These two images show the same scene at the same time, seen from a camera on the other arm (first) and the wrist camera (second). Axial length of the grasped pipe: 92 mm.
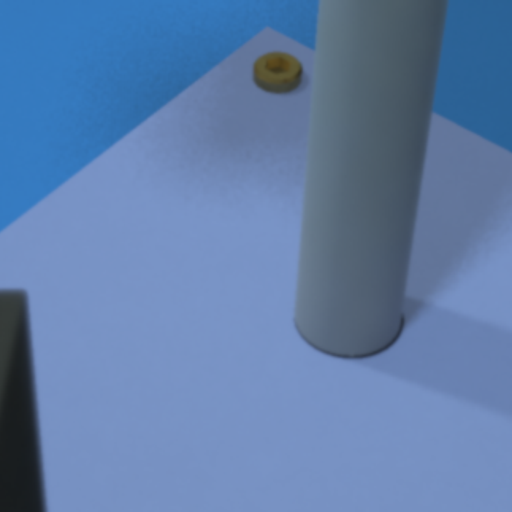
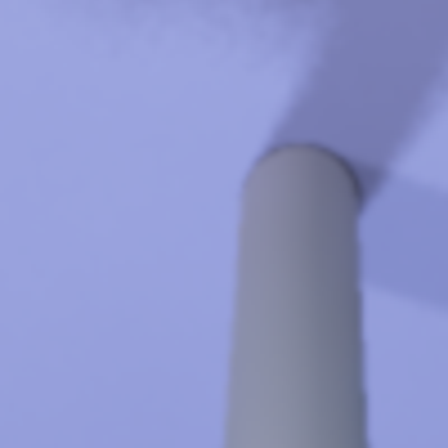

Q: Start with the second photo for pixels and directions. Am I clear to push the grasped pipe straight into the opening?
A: Yes. It's lined up and straight, so push it straight in.
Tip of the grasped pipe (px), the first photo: (347,316)
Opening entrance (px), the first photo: (348,317)
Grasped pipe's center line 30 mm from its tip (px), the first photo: (381,20)
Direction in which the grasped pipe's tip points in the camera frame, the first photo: [-0.03, 0.64, 0.77]
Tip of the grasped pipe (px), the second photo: (298,203)
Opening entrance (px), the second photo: (300,202)
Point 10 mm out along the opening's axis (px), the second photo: (299,255)
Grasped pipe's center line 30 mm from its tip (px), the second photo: (296,376)
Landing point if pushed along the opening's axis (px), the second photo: (298,203)
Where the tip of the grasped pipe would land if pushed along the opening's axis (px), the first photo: (347,317)
